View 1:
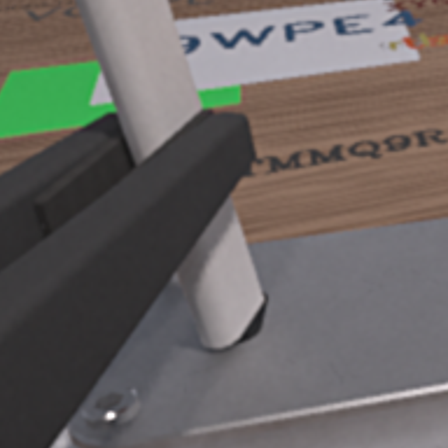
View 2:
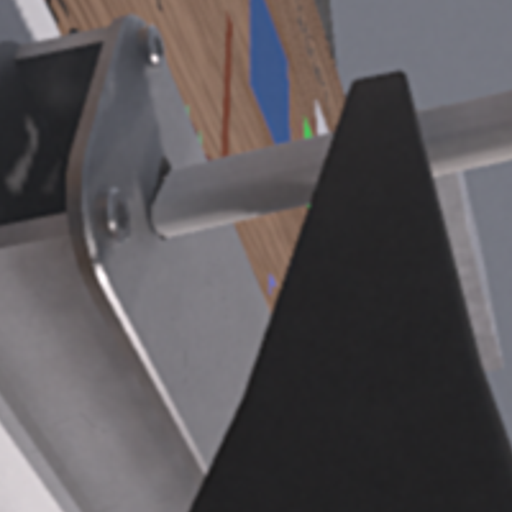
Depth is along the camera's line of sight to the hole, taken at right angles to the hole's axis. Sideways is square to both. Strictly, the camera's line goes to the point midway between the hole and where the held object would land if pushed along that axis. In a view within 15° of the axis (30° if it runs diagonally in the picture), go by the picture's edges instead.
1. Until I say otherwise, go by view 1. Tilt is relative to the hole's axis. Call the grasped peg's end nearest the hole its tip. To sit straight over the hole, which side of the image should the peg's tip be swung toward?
Left
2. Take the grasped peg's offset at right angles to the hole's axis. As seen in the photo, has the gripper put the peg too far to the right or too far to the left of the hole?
It has put it too far to the left.
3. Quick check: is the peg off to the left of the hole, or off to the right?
It's off to the left.
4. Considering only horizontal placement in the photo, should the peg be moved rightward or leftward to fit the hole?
It should be moved rightward.
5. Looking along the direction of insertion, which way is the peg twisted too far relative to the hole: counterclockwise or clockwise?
clockwise
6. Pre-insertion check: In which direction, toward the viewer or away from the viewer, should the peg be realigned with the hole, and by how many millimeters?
Away from the viewer, 1.6 mm
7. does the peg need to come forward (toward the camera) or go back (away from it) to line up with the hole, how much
back, 1.6 mm
